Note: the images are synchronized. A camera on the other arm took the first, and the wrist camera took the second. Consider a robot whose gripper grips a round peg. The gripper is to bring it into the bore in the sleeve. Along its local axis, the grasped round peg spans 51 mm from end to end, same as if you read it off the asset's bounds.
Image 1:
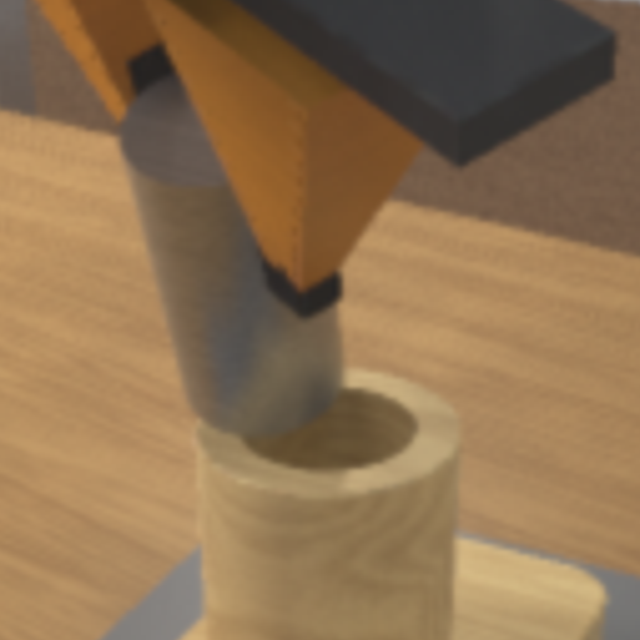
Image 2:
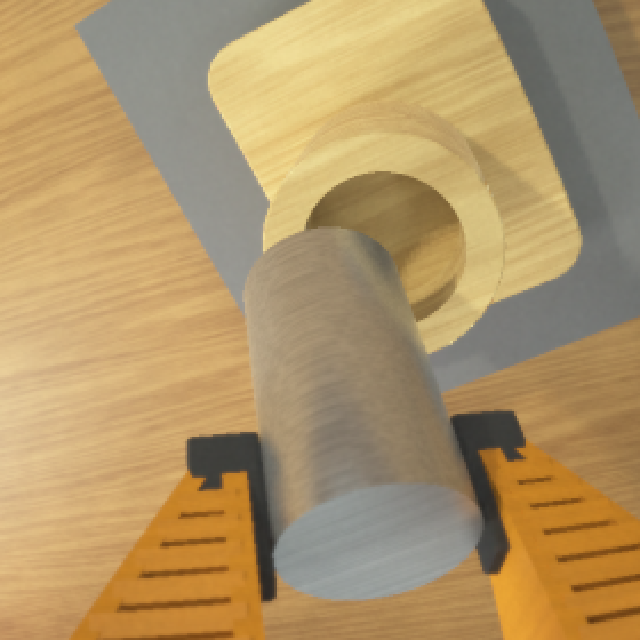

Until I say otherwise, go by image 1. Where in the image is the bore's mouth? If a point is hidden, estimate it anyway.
(327, 426)
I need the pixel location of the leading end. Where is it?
(263, 374)
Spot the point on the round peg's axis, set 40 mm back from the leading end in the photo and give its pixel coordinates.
(226, 183)
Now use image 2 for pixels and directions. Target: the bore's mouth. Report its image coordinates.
(383, 252)
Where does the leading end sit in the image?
(322, 292)
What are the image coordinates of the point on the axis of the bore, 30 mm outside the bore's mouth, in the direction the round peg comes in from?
(378, 320)
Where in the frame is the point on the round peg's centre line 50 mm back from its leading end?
(378, 542)
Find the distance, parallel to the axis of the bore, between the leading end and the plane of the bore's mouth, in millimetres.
7 mm
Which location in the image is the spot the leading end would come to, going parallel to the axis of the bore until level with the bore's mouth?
(326, 278)
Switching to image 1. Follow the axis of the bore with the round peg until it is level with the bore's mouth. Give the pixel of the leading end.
(264, 412)
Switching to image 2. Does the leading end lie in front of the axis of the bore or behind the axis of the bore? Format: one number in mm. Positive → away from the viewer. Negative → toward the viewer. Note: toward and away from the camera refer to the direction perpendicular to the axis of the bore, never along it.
7
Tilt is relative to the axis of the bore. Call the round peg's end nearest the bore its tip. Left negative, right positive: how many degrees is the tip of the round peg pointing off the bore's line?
-16°
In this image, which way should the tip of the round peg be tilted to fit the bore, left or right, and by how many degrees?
Right, 16 degrees
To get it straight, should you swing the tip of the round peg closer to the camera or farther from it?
farther
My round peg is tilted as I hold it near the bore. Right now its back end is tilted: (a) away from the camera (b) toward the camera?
a
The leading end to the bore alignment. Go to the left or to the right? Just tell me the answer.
right
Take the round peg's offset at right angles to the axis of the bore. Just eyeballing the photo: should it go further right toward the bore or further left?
It should go further right.
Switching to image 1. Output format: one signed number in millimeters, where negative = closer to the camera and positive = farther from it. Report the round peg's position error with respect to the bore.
5
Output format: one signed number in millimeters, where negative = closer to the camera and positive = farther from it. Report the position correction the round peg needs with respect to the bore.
-5
